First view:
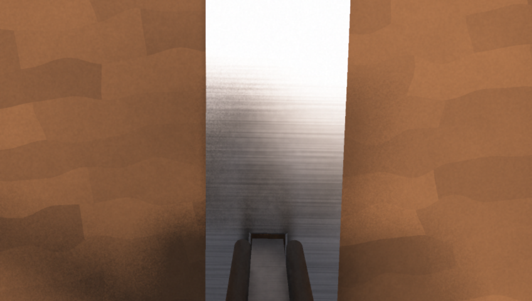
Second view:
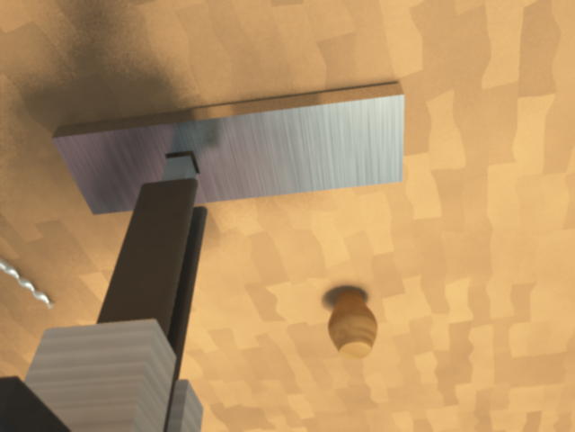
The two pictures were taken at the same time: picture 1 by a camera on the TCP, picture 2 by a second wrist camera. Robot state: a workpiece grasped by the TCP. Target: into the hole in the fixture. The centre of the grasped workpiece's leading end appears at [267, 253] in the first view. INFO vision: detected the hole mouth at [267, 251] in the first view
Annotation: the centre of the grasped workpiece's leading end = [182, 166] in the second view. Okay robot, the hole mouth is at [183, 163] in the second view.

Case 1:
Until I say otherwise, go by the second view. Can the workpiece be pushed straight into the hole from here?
Yes. It's lined up and straight, so slide it straight in.

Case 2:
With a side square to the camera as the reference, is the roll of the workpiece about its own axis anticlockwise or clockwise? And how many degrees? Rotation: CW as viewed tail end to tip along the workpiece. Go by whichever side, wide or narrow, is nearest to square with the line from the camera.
27° anticlockwise
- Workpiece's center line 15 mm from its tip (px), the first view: [267, 276]
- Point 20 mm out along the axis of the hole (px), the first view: [268, 282]
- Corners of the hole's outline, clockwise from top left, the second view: [166, 154], [192, 151], [199, 172], [174, 175]
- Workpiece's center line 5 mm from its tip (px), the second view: [179, 175]
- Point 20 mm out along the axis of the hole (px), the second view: [173, 203]
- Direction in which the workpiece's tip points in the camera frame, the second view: [0.00, -0.68, 0.73]
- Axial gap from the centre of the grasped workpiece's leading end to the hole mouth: 1.7 mm
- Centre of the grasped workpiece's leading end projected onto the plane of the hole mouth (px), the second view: [182, 163]
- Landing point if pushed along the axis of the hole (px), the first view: [267, 251]
